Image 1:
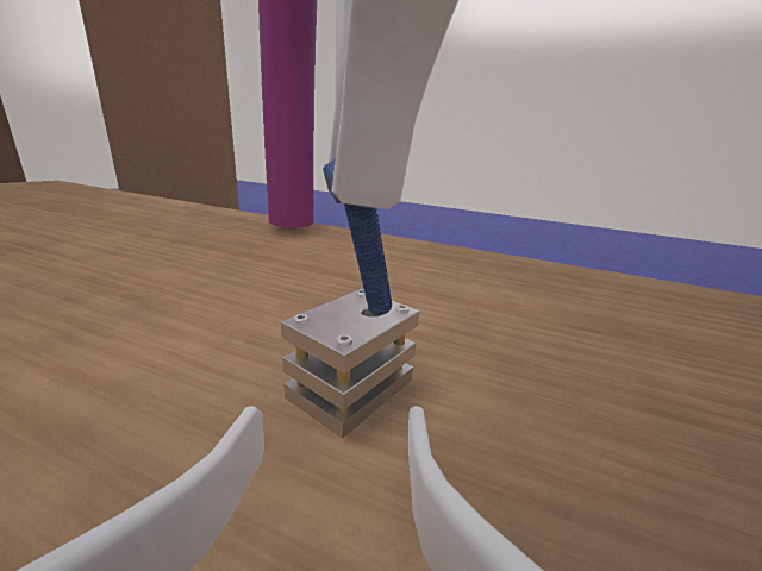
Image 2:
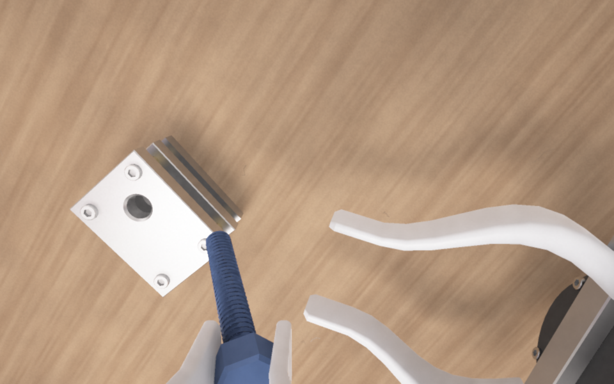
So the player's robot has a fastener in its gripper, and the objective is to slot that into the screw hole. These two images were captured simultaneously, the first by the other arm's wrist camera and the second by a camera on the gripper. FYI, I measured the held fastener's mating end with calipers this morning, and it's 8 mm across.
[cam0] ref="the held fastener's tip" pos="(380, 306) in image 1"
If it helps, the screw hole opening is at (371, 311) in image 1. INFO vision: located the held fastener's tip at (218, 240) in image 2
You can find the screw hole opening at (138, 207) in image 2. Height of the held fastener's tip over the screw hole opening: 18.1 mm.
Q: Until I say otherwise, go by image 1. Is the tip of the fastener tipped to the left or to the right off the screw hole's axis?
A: Right
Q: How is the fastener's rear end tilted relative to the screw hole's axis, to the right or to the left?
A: Left
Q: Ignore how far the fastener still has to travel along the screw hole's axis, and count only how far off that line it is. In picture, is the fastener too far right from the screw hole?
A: Yes
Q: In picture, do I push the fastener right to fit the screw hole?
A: No
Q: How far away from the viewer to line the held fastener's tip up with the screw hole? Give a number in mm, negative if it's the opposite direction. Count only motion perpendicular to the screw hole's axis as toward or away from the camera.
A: 32.8
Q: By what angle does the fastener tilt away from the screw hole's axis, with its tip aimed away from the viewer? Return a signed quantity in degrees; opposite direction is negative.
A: 23
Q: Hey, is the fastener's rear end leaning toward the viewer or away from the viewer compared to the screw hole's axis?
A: Toward
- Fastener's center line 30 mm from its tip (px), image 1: (365, 229)
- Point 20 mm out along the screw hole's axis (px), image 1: (374, 266)
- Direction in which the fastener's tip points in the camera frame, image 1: [0.11, 0.71, 0.70]
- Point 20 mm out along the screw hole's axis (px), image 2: (109, 229)
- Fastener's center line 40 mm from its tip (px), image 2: (241, 347)
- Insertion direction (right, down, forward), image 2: [0.00, -0.28, 0.96]
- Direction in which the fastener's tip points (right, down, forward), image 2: [-0.33, -0.51, 0.80]
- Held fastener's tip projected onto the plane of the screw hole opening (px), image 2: (229, 219)
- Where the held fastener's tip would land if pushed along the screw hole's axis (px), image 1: (377, 355)
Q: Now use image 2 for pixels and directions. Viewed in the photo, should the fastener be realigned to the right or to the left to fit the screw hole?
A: Left
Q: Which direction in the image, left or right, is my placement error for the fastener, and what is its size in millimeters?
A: Right, 32.6 mm
